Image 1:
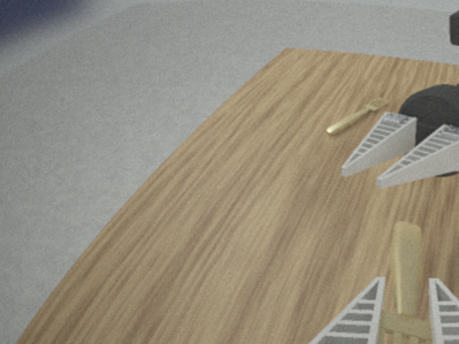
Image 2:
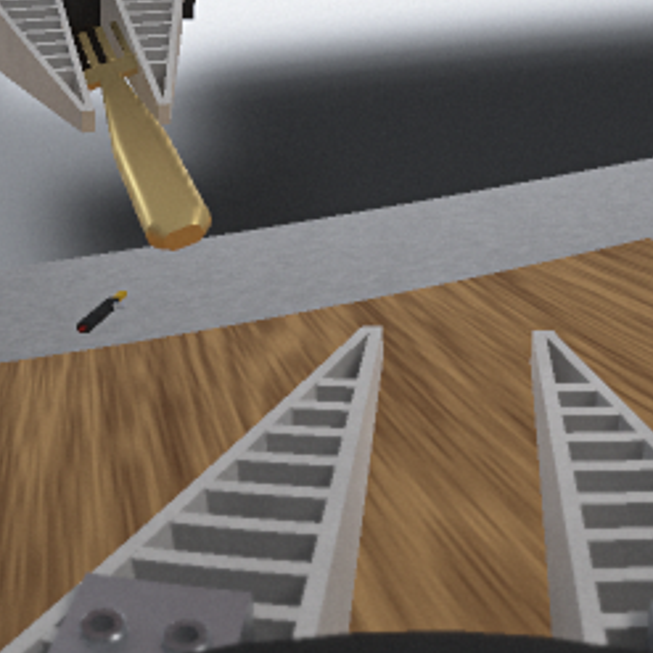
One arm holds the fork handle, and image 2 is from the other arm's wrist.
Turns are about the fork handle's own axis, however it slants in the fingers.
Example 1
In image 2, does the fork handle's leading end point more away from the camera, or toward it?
toward

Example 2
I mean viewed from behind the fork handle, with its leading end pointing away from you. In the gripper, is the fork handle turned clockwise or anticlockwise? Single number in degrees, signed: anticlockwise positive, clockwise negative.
-16.6

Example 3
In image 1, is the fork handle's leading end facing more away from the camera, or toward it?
away
